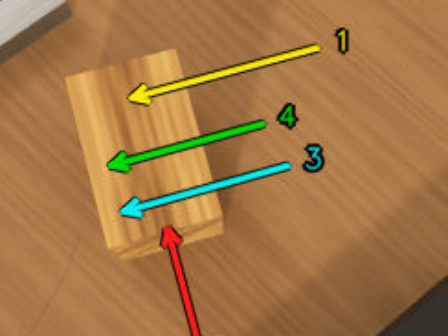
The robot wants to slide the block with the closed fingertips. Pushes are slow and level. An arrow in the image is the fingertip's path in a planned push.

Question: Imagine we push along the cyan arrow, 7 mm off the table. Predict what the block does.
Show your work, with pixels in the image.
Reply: The push goes from (287, 165) to (123, 211).
In the image, it goes mostly left.
The center of mass is at (148, 160). Projected to the push's height, it's at (151, 167).
The push's line passes below the center of mass.
Pushing left, below the center of mass, turns it clockwise.
Answer: It slides, and turns clockwise by about 35° (seen from above).
